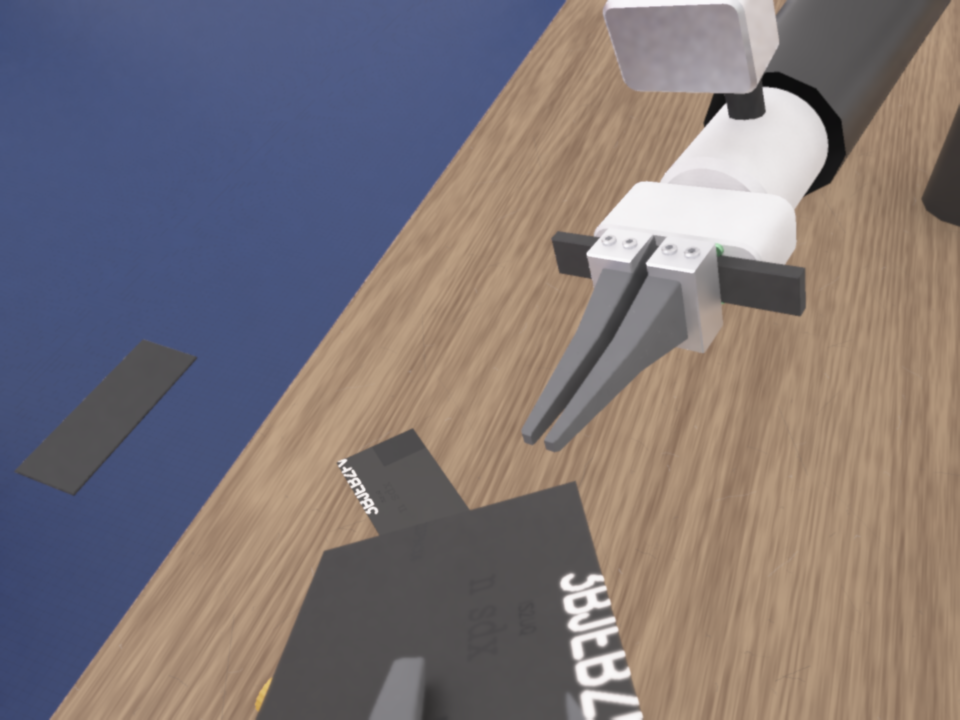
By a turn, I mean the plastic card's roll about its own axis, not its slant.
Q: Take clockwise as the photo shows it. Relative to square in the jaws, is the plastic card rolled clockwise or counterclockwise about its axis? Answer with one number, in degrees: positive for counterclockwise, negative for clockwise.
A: 16
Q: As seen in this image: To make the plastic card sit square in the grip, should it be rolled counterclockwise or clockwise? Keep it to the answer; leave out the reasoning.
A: Clockwise
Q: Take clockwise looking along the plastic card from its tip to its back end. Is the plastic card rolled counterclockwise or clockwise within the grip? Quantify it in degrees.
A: Clockwise, 16°
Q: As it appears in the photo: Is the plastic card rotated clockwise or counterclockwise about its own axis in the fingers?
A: Counterclockwise
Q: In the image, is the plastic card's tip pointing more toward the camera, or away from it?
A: Away
